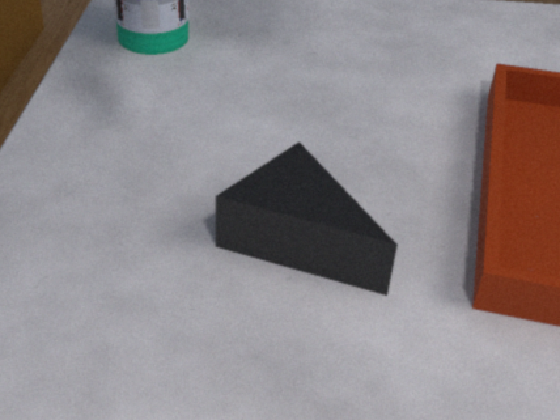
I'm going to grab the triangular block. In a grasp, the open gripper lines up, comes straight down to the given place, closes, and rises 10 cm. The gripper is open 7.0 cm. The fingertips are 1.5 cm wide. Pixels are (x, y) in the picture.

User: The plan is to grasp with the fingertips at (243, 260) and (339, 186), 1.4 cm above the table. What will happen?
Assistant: It's held firmly, and lifts cleanly.
